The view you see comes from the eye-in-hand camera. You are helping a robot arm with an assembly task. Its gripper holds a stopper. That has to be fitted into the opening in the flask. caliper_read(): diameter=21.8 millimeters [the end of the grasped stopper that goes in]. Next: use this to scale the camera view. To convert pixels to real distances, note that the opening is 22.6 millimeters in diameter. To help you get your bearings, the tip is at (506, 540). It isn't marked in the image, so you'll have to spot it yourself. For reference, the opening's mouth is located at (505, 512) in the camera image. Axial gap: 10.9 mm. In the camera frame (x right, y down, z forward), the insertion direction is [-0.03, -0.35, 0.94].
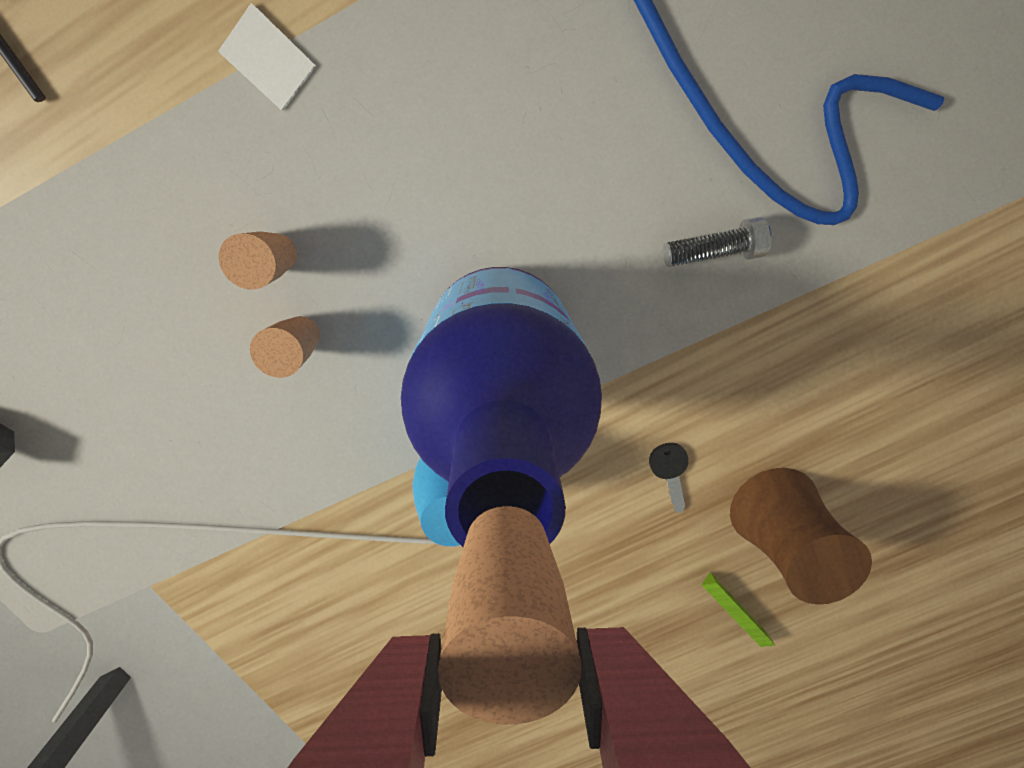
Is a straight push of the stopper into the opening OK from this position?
Yes. It's lined up and straight, so slide it straight in.
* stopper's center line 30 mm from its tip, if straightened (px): (510, 650)
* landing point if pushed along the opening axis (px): (505, 512)
